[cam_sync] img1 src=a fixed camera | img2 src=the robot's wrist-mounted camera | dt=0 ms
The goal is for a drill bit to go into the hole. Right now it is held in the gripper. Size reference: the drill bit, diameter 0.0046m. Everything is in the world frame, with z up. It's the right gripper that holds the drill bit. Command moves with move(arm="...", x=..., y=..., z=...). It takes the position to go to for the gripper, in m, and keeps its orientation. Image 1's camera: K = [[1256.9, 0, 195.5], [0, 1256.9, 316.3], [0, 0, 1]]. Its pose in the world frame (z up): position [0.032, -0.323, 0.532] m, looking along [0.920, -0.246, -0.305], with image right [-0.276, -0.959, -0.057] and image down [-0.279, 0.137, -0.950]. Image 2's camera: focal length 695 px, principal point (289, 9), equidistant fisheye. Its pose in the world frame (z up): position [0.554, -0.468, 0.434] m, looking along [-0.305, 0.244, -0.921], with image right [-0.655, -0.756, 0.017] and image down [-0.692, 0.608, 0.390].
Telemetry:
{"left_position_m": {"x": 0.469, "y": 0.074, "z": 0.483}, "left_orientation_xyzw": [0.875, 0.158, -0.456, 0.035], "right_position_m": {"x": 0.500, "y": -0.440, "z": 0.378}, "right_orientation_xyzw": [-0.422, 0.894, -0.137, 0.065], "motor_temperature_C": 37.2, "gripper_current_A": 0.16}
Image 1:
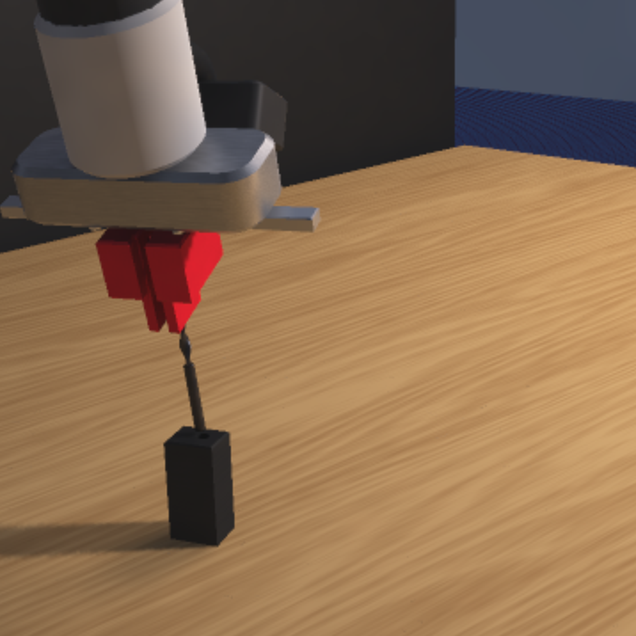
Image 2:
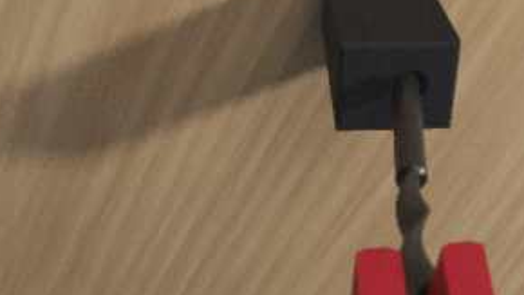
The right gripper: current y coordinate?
-0.440

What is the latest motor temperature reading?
37.2 C

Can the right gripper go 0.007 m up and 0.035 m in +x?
move(arm="right", x=0.535, y=-0.440, z=0.385)
